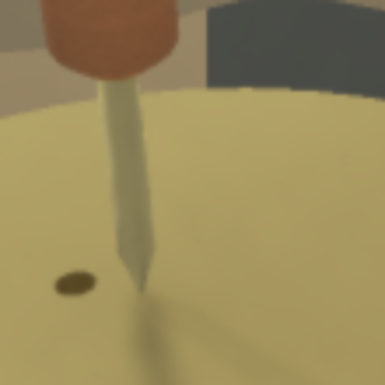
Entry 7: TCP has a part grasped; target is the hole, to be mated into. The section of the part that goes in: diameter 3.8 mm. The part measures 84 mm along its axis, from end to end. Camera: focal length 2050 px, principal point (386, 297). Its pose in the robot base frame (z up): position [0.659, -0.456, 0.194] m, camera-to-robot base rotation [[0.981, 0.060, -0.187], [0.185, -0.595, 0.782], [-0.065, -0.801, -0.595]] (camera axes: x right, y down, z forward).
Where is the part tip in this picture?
(140, 289)

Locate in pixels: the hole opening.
(75, 283)

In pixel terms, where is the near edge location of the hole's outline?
(77, 295)

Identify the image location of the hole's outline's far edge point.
(73, 271)

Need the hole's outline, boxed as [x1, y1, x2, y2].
[54, 271, 96, 296]

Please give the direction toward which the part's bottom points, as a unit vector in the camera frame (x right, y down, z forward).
[0.00, 0.71, 0.70]

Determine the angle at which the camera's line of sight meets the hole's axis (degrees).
55

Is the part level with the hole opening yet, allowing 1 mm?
yes

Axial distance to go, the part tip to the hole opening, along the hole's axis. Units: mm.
0 mm

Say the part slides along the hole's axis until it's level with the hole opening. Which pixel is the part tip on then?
(141, 291)

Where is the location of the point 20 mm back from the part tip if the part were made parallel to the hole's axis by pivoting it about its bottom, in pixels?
(111, 117)

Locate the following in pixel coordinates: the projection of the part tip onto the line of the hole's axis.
(75, 282)

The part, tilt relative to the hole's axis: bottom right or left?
left

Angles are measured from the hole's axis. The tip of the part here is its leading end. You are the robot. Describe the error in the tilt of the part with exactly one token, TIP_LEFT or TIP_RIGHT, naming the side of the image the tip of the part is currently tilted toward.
TIP_LEFT

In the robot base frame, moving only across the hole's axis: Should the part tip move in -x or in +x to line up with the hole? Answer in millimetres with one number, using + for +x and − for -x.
-7

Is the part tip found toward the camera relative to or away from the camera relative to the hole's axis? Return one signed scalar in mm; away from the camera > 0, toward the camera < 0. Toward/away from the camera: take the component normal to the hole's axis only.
-3

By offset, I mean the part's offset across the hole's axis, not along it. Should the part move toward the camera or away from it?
away

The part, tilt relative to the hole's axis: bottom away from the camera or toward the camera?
away

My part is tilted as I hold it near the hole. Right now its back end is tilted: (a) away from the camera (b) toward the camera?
b

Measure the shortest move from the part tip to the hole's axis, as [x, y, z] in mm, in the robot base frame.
[-7.0, 0.6, 0.0]

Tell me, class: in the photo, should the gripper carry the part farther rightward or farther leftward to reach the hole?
It should carry it farther leftward.

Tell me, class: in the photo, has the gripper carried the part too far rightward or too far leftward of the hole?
It has carried it too far rightward.

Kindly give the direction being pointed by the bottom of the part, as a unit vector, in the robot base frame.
[-0.09, 0.12, -0.99]

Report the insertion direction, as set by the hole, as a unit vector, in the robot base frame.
[0.00, 0.00, -1.00]
